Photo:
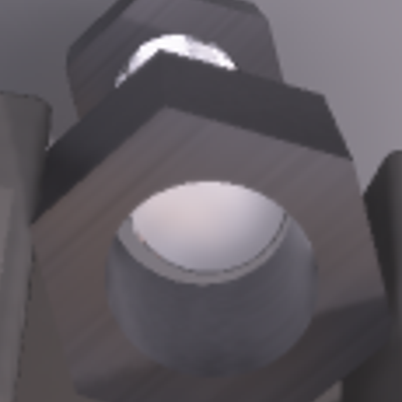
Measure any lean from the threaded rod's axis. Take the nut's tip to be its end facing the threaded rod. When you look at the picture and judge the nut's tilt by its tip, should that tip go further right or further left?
The tip should go further left.

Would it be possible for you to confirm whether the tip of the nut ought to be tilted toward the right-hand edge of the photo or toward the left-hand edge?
It ought to be tilted toward the left-hand edge.

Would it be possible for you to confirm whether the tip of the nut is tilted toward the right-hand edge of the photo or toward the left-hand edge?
It is tilted toward the right-hand edge.

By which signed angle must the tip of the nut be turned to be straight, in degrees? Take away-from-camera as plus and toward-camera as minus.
+8.0°

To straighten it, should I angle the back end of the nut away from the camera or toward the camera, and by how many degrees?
Toward the camera, 8.0 degrees

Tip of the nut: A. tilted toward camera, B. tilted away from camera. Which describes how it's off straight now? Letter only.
A

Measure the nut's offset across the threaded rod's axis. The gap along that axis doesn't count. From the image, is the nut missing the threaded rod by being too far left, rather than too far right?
Yes
